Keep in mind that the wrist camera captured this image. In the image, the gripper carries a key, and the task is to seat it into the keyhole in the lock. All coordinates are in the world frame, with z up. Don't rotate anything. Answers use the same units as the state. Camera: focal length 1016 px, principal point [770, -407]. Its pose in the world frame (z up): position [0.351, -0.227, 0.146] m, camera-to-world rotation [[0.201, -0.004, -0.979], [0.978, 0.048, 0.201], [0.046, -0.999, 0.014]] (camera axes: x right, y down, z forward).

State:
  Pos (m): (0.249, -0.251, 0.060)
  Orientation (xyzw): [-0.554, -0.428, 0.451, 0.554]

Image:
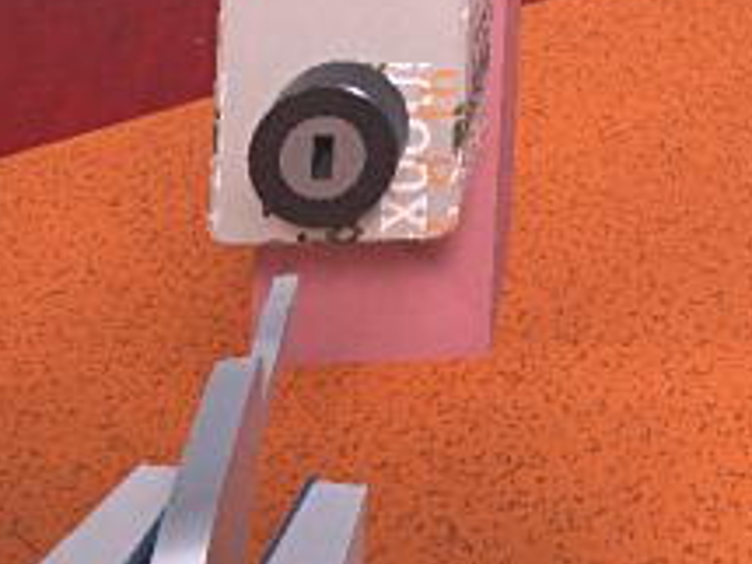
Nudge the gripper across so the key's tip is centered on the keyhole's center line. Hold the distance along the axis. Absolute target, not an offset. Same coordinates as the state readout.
(0.249, -0.255, 0.060)

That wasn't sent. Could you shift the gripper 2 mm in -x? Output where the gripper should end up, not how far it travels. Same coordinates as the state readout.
(0.247, -0.251, 0.060)
